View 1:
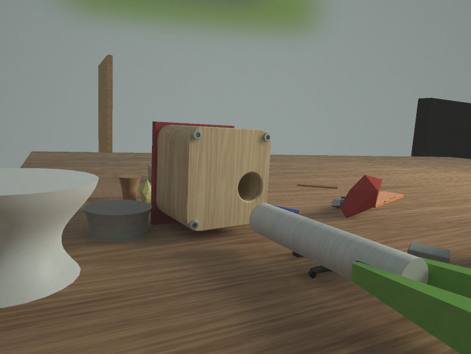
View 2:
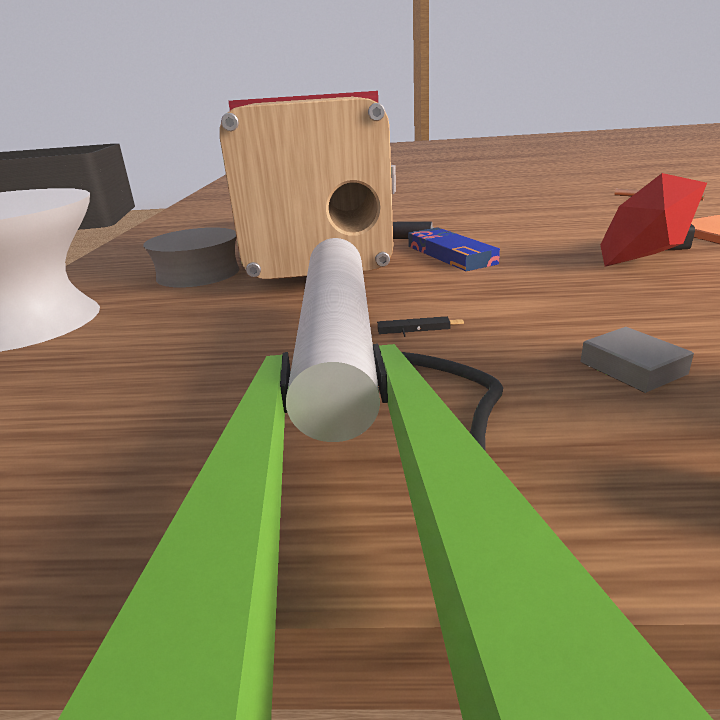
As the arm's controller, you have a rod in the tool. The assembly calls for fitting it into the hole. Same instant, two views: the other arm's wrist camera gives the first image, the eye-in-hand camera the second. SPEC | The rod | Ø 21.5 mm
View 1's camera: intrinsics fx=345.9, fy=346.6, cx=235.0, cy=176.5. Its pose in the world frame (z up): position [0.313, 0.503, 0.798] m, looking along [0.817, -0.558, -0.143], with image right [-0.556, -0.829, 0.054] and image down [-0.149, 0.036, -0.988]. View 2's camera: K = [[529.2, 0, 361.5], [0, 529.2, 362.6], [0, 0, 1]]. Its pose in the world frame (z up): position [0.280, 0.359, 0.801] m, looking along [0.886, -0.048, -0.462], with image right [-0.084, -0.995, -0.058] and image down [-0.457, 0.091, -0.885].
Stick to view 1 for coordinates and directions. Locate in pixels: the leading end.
(262, 218)
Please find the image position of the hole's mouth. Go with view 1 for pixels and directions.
(250, 187)
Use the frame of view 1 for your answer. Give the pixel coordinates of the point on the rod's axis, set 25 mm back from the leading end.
(285, 228)
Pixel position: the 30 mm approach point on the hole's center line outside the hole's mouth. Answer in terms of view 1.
(275, 194)
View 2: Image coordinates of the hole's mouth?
(353, 208)
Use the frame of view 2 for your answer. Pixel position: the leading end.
(335, 264)
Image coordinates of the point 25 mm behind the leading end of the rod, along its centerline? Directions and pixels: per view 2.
(335, 283)
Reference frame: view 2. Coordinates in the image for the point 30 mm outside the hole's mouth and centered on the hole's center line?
(358, 223)
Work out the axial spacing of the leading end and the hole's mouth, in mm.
29
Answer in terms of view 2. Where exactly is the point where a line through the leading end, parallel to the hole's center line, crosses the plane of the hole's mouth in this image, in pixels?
(333, 245)
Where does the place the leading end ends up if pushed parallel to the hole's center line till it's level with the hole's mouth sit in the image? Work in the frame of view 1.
(238, 208)
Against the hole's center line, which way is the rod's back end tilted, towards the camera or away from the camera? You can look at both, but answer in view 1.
towards
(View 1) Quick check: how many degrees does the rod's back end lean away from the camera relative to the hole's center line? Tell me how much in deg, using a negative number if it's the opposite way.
-2
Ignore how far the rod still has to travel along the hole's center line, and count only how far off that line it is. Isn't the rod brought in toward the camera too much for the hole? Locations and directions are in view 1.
Yes
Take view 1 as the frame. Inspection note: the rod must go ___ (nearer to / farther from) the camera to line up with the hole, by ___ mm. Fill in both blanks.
Farther from, 5 mm
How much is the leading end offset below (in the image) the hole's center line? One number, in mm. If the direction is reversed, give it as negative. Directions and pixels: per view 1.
19
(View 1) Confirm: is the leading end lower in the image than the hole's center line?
yes
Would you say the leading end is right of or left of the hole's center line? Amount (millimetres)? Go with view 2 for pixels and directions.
9 mm left
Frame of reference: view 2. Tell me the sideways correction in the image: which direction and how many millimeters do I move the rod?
Right, 9 mm
